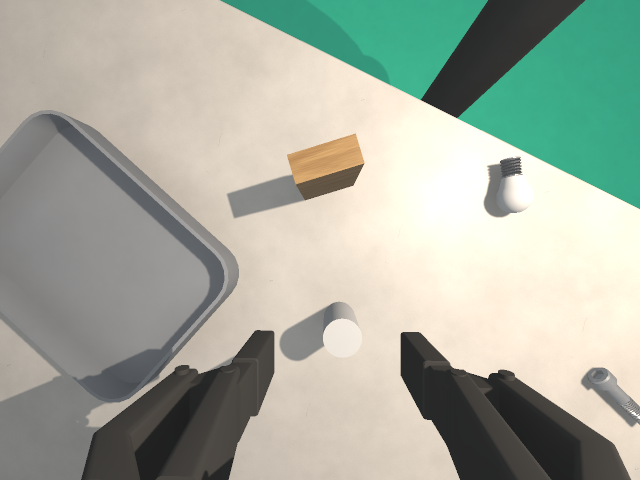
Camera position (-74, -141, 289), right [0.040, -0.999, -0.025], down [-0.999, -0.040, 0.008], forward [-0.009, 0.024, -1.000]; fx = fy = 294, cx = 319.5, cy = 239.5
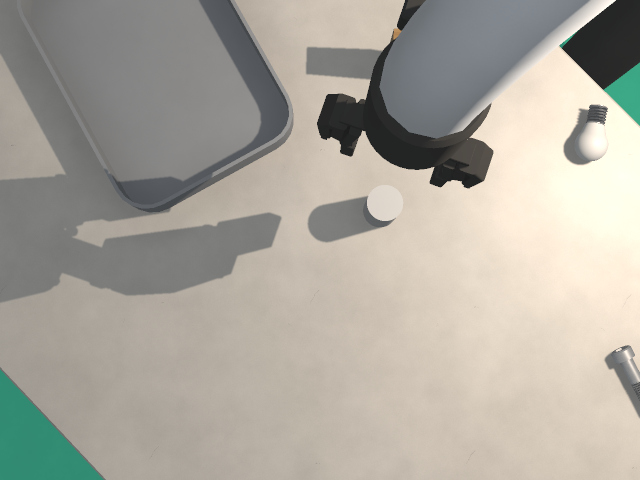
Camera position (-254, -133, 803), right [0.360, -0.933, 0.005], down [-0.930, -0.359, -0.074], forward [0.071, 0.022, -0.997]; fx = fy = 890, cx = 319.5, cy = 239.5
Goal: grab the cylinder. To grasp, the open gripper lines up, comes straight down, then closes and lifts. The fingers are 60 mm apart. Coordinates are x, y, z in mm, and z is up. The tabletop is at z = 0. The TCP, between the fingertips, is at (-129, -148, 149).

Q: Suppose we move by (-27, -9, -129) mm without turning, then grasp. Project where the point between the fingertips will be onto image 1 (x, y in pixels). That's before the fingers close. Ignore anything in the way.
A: (340, 327)

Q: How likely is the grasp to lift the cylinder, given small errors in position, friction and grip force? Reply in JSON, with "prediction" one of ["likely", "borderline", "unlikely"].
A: {"prediction": "likely"}
